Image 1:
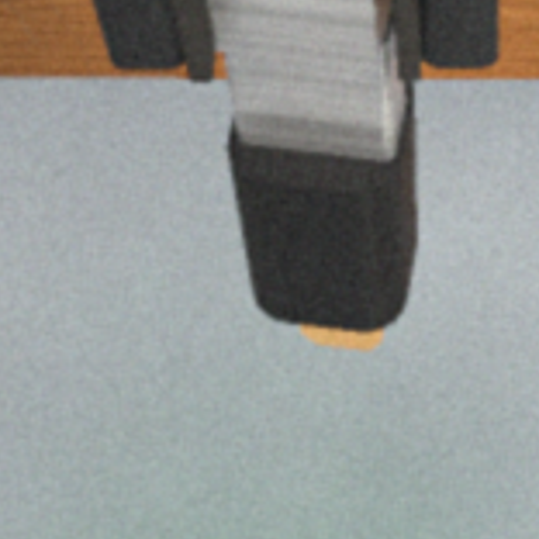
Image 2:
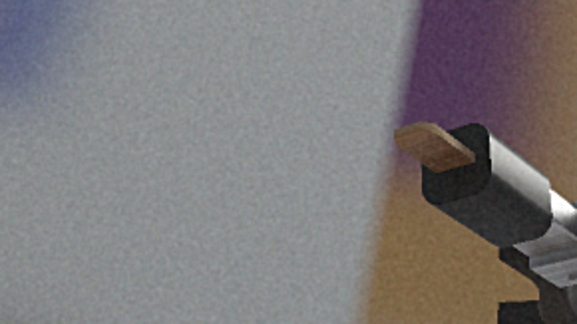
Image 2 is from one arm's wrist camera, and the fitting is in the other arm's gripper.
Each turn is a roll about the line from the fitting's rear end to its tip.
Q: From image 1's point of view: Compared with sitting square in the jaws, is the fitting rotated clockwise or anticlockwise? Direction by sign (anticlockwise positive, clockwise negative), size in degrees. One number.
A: -8.1
